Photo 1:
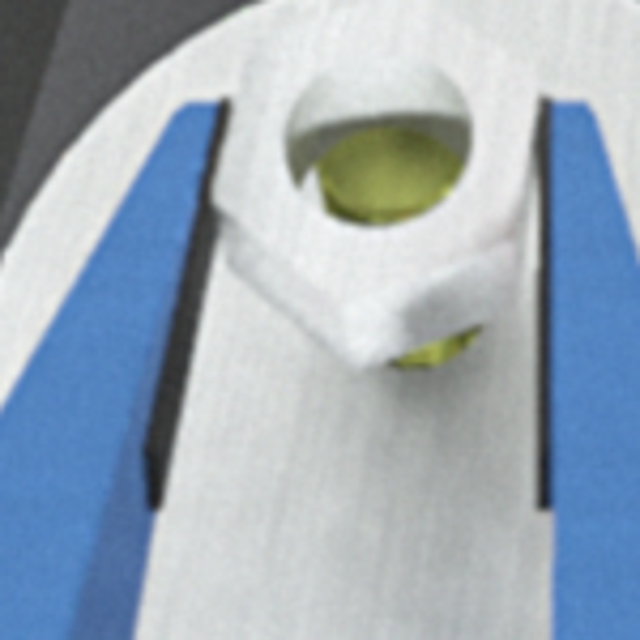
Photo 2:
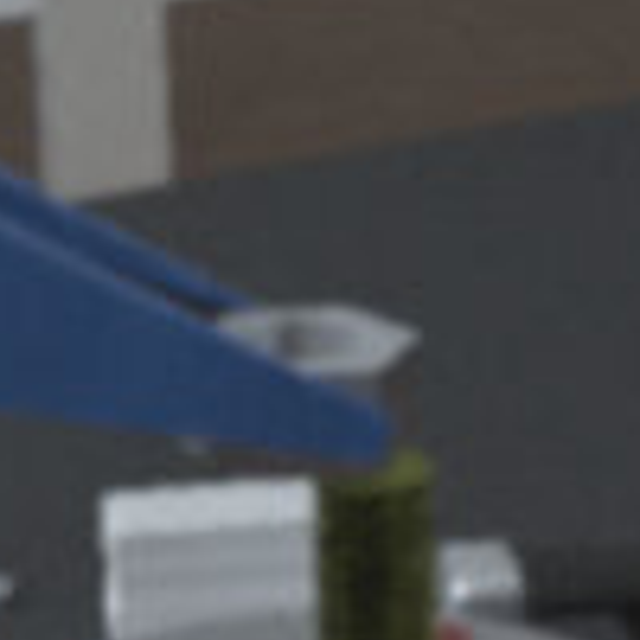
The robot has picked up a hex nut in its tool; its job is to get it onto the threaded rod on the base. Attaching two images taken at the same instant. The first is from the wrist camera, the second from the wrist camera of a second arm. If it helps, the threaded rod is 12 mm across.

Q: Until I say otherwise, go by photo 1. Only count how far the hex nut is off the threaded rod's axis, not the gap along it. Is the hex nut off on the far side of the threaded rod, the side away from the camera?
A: No

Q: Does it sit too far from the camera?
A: No.

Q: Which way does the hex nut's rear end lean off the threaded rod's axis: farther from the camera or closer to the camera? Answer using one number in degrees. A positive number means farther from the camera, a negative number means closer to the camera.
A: 2

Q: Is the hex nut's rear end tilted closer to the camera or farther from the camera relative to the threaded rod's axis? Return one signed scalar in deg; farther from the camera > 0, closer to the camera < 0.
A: 2

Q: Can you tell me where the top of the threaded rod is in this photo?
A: (393, 135)

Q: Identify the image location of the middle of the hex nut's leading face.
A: (387, 211)

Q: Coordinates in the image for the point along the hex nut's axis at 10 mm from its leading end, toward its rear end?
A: (378, 138)

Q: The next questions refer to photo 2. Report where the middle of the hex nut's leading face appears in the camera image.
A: (301, 445)

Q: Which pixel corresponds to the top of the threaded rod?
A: (371, 465)

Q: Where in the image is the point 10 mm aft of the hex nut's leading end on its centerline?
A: (301, 342)

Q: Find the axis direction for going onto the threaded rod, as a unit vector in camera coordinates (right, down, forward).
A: [0.03, 0.99, 0.16]

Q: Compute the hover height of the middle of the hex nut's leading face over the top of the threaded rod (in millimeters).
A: 3

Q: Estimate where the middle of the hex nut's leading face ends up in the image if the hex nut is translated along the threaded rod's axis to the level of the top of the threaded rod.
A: (302, 475)

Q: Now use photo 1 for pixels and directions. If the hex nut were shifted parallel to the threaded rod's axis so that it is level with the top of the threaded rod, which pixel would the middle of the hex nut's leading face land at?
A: (390, 229)
